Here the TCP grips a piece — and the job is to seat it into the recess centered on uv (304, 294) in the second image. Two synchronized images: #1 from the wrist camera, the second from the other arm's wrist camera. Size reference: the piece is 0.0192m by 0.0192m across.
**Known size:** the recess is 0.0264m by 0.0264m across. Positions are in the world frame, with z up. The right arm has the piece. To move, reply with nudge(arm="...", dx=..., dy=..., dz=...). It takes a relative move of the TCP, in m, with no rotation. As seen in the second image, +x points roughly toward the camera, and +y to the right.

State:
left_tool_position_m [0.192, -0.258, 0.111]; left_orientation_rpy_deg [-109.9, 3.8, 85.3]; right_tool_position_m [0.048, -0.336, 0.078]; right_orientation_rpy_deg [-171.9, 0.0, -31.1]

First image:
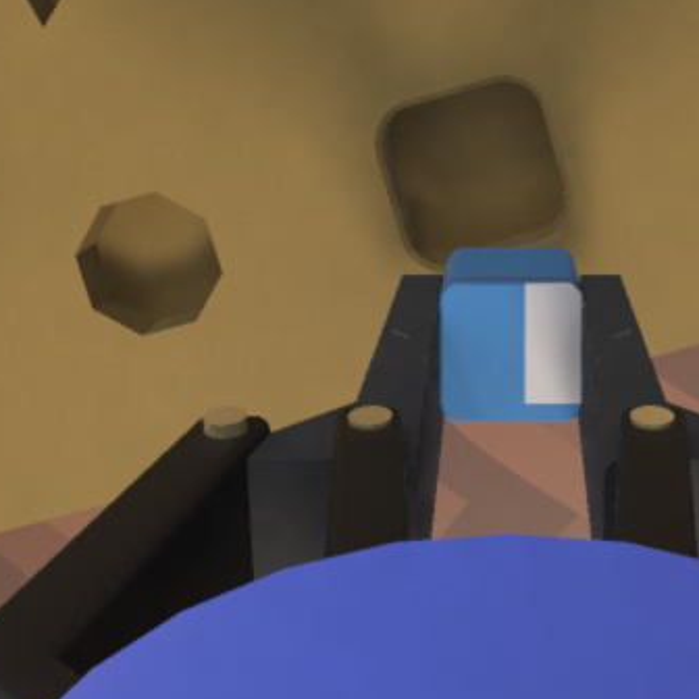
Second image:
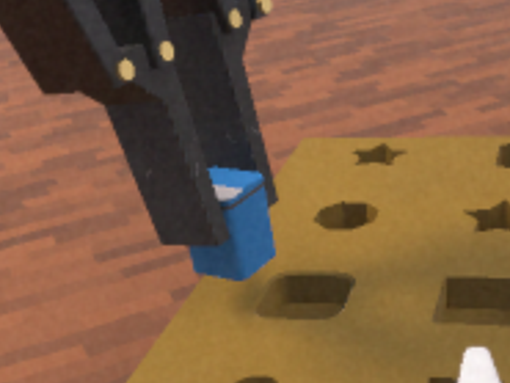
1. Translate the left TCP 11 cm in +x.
nudge(arm="left", dx=0.110, dy=0.000, dz=0.000)
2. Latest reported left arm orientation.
[-109.9, 3.8, 85.3]
